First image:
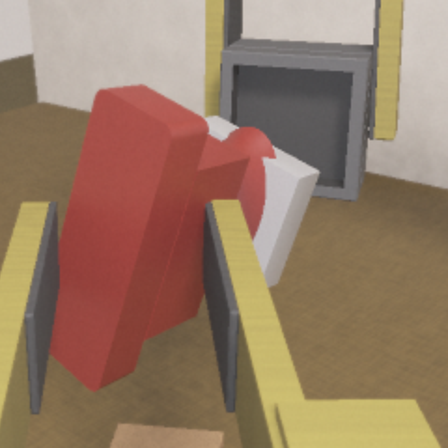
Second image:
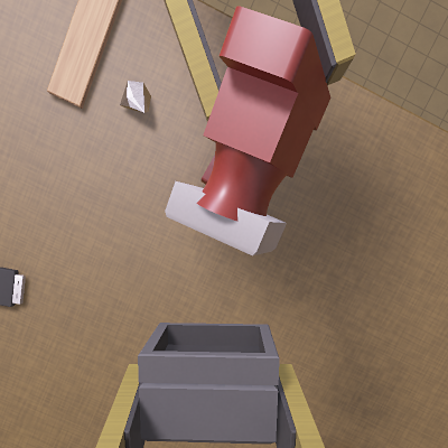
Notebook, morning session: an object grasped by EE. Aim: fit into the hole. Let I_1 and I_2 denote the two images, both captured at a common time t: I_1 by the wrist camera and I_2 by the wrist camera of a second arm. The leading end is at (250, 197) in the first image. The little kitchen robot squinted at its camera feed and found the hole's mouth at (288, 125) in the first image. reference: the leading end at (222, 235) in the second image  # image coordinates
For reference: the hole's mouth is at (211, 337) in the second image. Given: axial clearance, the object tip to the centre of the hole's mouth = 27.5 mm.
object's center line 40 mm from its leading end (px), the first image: (123, 238)
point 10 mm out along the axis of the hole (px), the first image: (280, 136)
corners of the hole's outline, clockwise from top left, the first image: (232, 64), (353, 72), (344, 188), (228, 175)
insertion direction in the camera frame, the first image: [0.36, -0.26, 0.90]
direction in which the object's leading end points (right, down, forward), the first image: [0.68, -0.13, 0.72]
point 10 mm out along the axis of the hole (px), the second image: (211, 302)
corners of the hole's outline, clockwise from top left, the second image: (167, 324), (259, 326), (265, 352), (152, 350)
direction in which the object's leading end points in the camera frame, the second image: [-0.37, 0.88, 0.32]
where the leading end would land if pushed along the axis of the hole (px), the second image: (221, 329)
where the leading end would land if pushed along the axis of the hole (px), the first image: (275, 161)
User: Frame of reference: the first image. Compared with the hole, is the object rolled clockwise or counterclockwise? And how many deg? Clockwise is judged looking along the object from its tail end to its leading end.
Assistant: clockwise, 16°
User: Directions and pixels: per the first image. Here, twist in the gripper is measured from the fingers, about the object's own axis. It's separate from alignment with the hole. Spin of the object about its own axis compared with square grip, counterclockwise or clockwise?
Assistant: clockwise
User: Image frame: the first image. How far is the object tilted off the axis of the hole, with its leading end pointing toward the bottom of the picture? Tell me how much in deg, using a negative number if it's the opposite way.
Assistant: 4
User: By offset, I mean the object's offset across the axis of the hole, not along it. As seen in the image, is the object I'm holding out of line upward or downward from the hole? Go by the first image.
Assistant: downward
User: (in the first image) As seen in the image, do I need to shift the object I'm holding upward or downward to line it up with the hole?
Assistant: upward
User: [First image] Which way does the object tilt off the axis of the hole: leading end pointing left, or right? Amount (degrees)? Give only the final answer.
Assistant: right, 21°
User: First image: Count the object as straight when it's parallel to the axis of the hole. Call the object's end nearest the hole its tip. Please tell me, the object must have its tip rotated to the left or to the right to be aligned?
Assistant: To the left.
